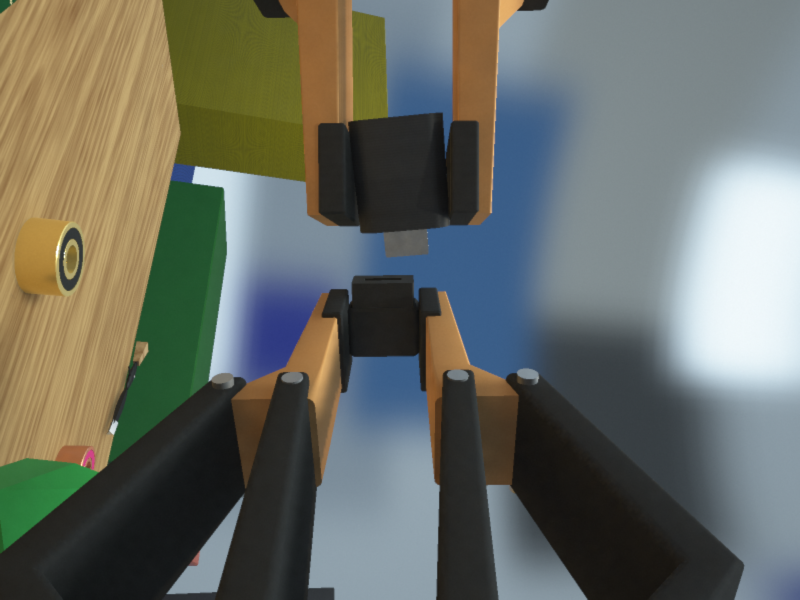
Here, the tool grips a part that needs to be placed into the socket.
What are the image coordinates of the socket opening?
x=383, y=279
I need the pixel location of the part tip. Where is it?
x=407, y=255
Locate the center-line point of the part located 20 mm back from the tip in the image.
x=400, y=172
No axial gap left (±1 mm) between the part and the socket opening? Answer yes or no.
no
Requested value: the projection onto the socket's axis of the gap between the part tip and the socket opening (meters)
0.0146
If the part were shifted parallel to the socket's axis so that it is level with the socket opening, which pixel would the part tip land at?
x=408, y=311
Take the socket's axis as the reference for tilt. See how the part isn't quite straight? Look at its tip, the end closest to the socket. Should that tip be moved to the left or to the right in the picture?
Left
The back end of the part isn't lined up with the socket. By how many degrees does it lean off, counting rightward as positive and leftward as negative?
-4°
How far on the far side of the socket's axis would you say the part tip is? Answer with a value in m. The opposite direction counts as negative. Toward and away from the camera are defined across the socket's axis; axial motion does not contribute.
-0.0341
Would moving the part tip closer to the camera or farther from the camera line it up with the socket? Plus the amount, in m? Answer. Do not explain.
0.0341 m farther
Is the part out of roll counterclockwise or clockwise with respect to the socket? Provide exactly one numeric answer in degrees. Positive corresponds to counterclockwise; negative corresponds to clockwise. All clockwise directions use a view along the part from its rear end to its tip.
-2
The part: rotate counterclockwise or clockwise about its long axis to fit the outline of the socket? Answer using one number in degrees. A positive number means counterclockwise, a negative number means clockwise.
2
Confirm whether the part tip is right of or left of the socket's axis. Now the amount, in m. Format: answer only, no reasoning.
0.0069 m right
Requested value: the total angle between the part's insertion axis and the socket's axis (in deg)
4
